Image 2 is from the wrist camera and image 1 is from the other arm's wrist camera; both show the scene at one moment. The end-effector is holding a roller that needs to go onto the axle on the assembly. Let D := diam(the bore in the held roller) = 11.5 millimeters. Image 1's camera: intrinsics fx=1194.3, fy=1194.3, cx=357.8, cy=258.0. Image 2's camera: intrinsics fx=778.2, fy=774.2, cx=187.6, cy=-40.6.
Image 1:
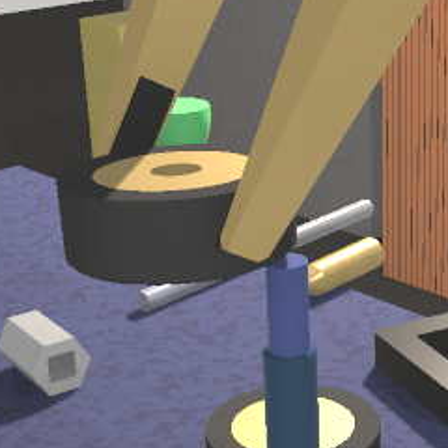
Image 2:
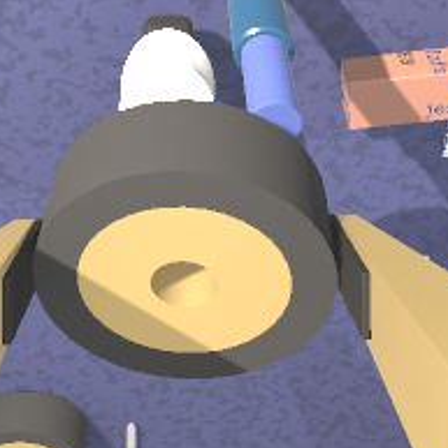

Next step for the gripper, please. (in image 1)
Swing the roller's tail end 3 deg closer to the camera, pivoting on its leading end. Move the roller 23.1 mm right and 4.7 mm closer to the camera. Then guide it straight on.
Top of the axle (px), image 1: (286, 260)
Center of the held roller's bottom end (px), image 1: (182, 248)
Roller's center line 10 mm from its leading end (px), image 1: (179, 205)
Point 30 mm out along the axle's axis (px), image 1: (281, 131)
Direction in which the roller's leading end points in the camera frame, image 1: [0.04, 0.95, 0.31]
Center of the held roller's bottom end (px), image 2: (188, 204)
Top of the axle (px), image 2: (275, 124)
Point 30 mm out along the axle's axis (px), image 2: (298, 260)
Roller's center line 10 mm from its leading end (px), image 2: (186, 246)
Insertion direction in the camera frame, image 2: [-0.01, -0.49, 0.87]
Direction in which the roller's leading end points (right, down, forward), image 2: [0.05, -0.48, 0.88]
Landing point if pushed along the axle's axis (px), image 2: (188, 194)
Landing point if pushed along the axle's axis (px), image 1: (183, 258)
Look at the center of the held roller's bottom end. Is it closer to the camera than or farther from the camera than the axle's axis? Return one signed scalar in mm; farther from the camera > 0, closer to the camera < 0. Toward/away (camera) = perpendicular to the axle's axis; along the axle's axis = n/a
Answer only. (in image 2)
15.9
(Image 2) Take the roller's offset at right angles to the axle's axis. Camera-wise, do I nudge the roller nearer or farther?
nearer
